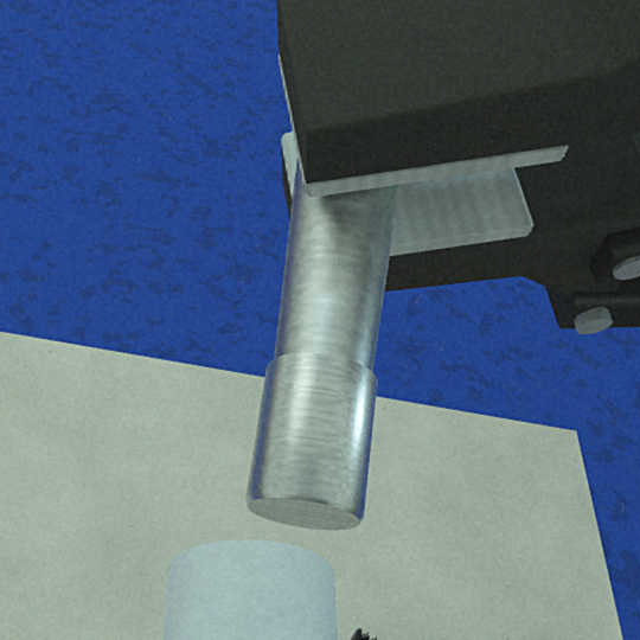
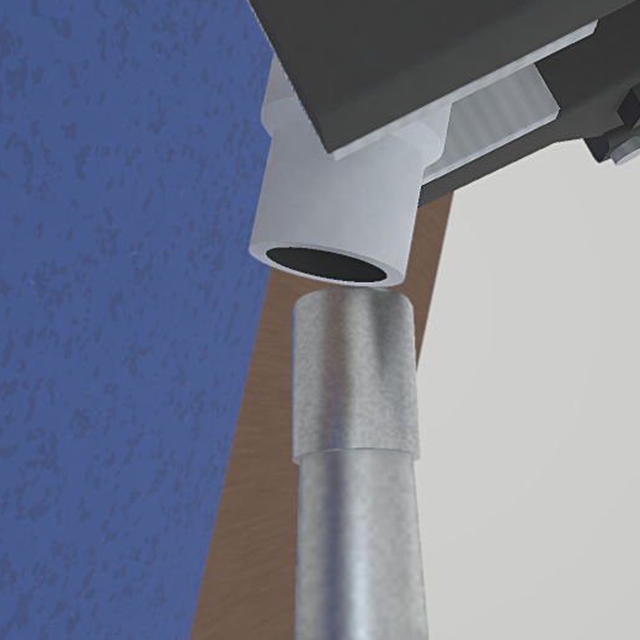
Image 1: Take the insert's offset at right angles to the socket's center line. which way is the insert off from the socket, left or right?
right

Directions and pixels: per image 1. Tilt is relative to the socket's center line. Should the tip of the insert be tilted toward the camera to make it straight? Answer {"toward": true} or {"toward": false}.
{"toward": true}

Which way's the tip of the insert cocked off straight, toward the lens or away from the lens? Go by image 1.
Away

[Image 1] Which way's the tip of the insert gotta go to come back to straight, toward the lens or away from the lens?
Toward

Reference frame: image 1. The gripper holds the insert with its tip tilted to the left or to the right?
The tip is tilted to the left.

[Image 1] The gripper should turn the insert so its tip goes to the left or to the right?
So the tip goes to the right.

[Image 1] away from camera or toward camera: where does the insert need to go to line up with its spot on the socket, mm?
away from camera, 3.4 mm
